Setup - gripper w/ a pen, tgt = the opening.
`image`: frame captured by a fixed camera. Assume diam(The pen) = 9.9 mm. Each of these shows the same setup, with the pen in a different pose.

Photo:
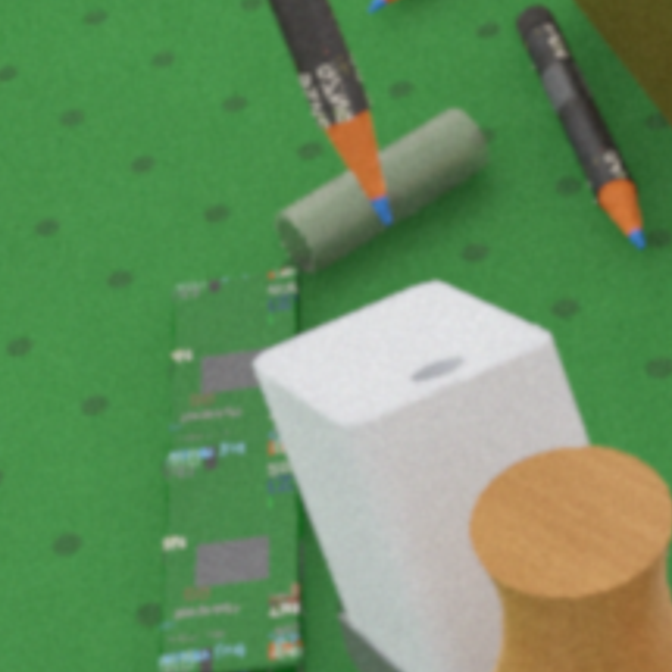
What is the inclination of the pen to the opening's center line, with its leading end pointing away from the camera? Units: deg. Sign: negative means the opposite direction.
-5.4

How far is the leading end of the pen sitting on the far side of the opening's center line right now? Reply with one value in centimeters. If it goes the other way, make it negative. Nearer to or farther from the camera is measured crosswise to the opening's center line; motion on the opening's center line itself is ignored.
-0.62

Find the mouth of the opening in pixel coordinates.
(437, 369)

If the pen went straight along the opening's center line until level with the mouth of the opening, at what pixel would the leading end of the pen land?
(444, 377)

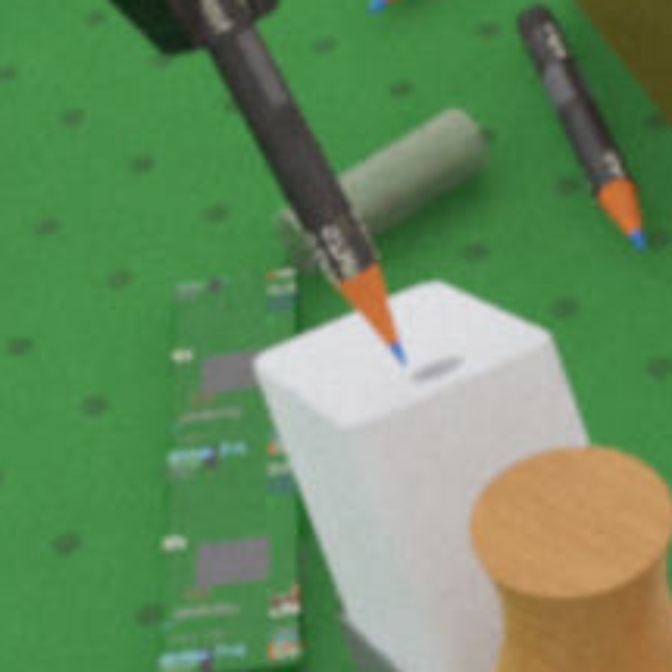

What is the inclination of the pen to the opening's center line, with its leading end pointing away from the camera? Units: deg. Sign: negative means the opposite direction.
0.2

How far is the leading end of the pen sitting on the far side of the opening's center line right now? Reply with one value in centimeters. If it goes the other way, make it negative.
0.57

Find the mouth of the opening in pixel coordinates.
(437, 369)

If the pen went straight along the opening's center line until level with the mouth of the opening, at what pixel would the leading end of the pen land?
(407, 371)

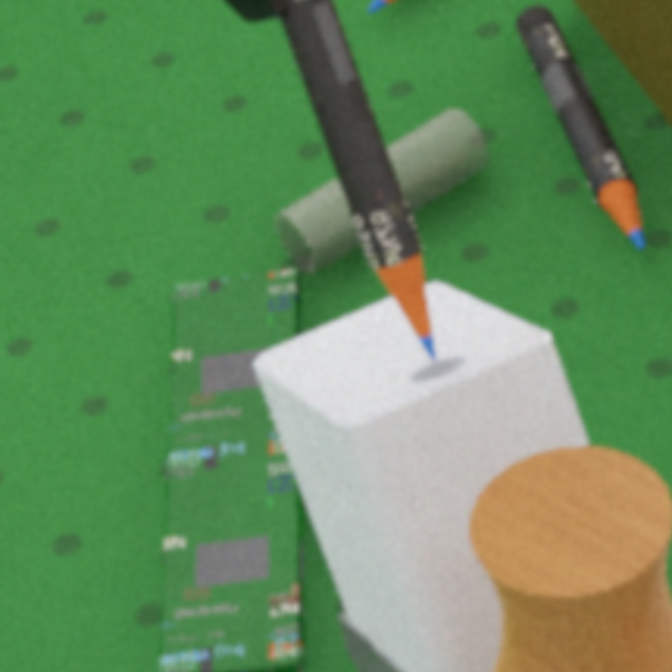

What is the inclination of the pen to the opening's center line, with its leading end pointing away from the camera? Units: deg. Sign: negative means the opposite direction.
0.0

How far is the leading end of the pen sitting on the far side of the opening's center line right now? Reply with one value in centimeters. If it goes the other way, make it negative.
0.00

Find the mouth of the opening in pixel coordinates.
(437, 369)

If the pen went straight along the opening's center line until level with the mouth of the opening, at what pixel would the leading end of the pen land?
(437, 369)

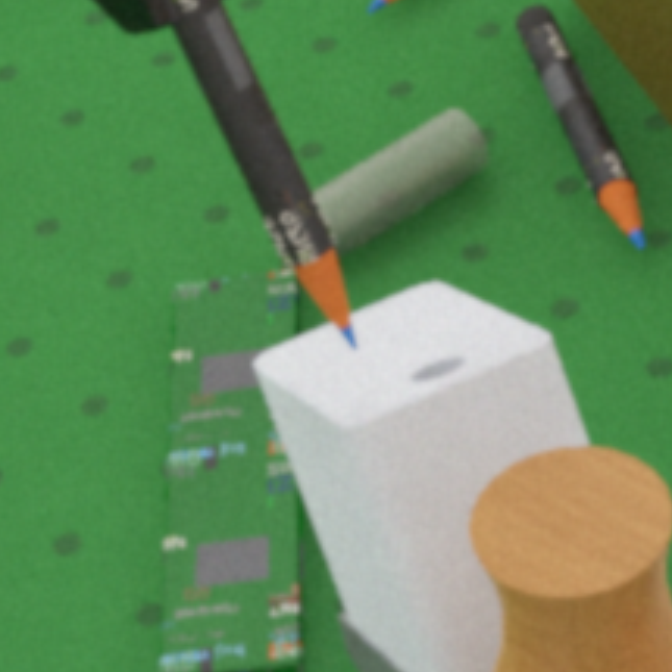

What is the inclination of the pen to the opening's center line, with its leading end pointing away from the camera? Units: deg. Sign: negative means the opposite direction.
5.5

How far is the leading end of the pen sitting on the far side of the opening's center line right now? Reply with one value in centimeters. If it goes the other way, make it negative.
0.00

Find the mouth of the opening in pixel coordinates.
(437, 369)

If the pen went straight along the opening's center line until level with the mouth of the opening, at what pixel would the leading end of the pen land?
(372, 393)

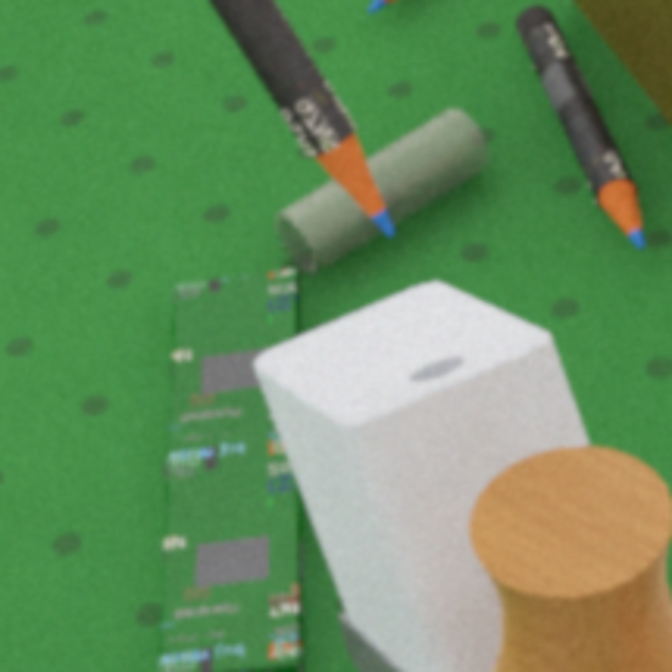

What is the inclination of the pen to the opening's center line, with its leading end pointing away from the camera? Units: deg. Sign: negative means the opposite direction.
0.2

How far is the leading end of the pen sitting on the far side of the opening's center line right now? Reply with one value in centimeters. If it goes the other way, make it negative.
0.64

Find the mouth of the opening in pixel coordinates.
(437, 369)

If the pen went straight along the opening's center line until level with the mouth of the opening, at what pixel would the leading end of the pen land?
(437, 359)

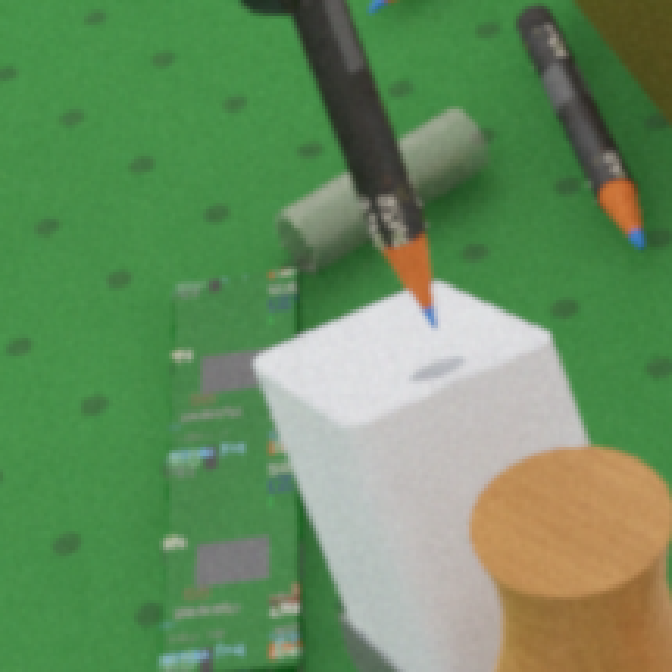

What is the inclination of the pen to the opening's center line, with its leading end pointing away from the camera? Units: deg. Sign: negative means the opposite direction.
12.4

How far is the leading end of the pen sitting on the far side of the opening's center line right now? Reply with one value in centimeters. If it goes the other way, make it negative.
0.11

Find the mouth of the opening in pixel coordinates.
(437, 369)

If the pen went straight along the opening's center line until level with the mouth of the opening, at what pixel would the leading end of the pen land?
(448, 363)

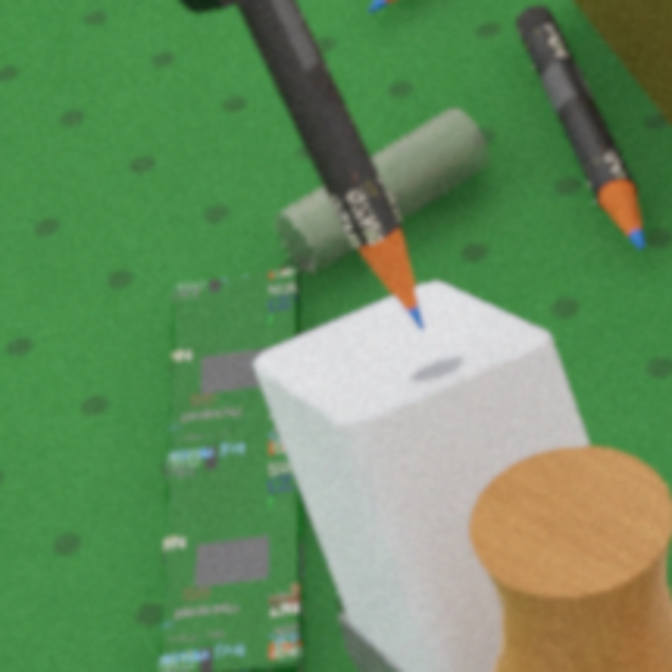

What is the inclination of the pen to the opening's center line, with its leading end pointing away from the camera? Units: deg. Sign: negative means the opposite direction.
3.5

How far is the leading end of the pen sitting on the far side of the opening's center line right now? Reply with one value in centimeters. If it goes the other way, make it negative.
0.37

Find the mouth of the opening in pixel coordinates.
(437, 369)

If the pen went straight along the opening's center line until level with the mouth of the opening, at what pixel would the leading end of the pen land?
(435, 364)
